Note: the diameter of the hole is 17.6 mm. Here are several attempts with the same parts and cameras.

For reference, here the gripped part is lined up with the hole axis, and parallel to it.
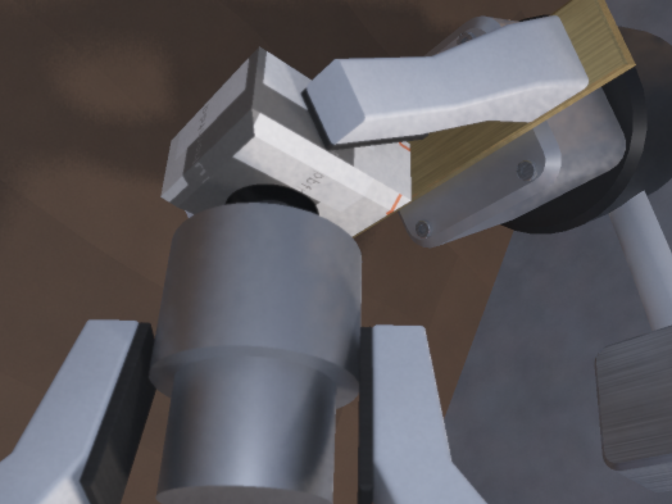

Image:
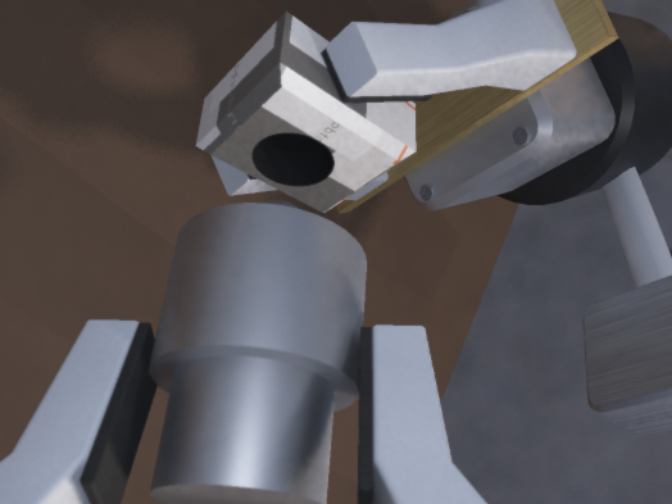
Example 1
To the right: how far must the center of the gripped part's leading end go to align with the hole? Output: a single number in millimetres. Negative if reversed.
2

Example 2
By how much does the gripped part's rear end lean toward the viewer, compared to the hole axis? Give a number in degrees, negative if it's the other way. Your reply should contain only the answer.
0
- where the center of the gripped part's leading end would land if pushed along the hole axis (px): (288, 132)

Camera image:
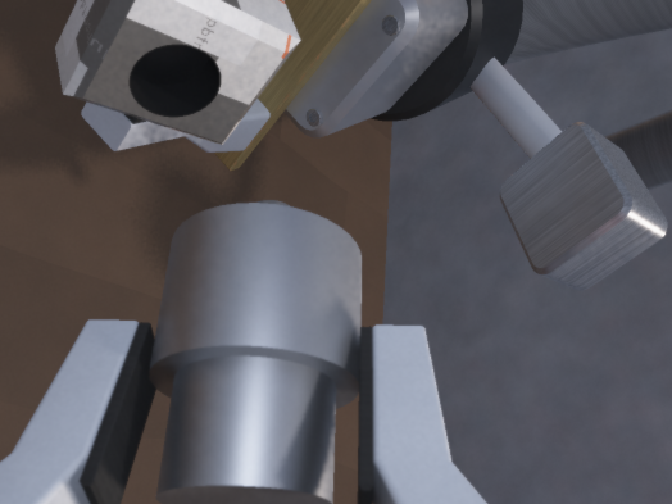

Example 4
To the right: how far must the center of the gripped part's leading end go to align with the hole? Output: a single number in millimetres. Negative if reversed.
-10

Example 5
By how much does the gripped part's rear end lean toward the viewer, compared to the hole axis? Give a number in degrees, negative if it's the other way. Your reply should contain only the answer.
-1
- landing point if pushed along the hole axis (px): (234, 101)

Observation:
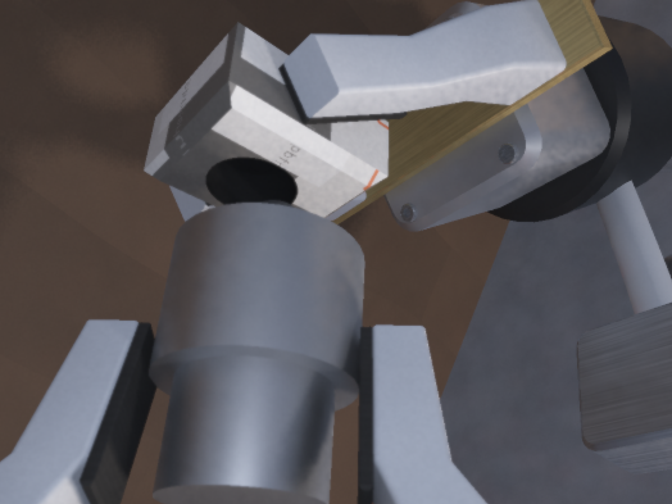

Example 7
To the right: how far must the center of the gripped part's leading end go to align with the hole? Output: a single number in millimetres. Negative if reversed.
-5
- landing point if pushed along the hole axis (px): (279, 187)

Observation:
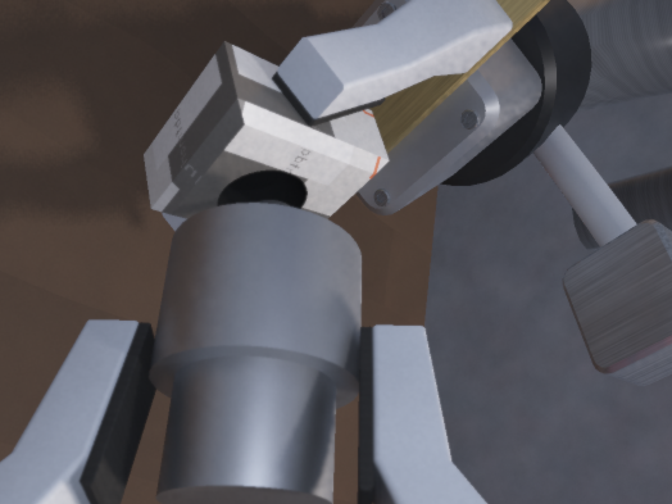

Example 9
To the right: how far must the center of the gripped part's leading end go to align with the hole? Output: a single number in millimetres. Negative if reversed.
-1

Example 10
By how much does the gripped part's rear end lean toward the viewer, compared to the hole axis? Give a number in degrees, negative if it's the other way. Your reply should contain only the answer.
0
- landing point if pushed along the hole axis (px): (267, 192)

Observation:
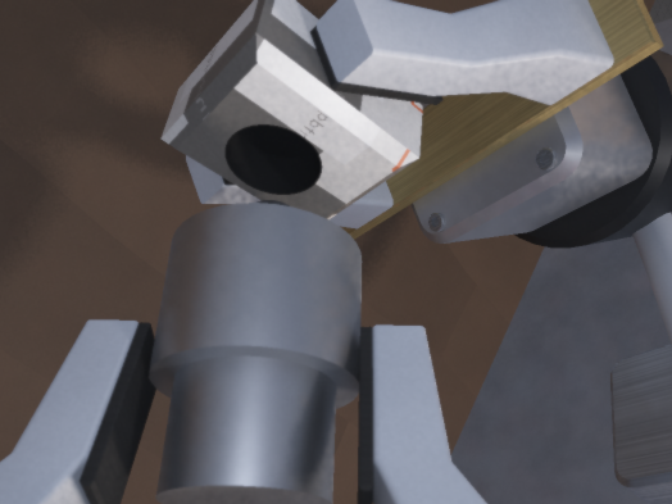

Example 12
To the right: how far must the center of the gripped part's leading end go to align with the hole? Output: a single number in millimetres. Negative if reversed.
-2

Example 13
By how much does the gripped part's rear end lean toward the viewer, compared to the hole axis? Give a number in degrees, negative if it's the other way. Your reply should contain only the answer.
-4
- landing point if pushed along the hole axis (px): (276, 194)

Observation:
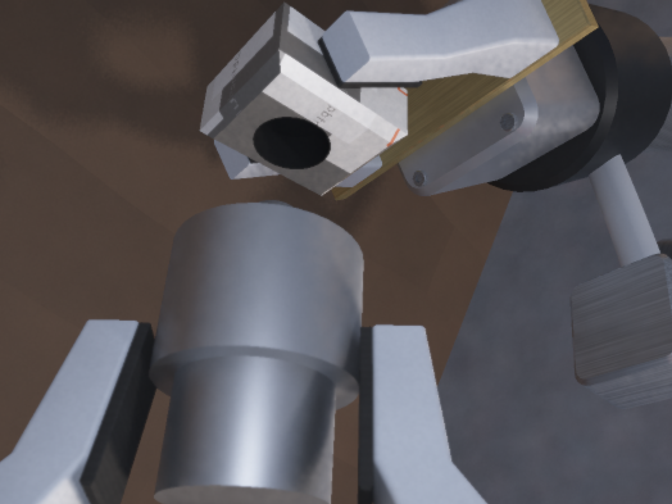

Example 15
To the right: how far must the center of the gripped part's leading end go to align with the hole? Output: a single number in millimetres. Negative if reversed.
2

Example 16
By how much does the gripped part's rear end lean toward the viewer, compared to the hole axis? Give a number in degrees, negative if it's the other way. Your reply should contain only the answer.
0
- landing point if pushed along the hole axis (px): (285, 100)

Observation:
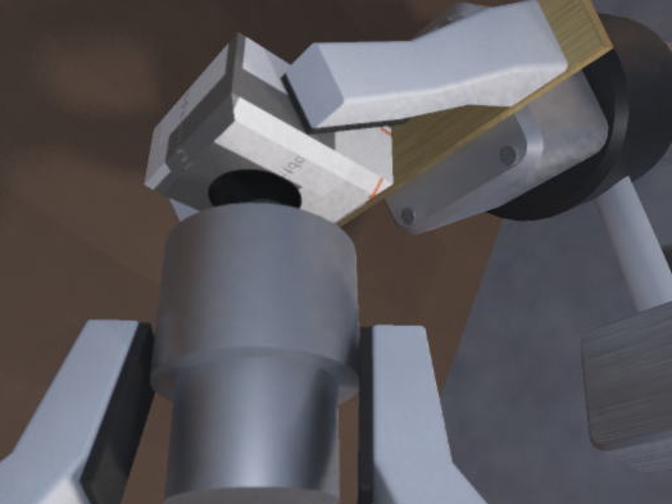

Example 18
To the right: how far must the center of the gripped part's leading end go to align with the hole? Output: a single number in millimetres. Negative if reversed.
-2

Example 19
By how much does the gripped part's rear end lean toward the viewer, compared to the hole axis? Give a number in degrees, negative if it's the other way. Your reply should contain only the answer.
0
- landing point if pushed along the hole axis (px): (265, 198)
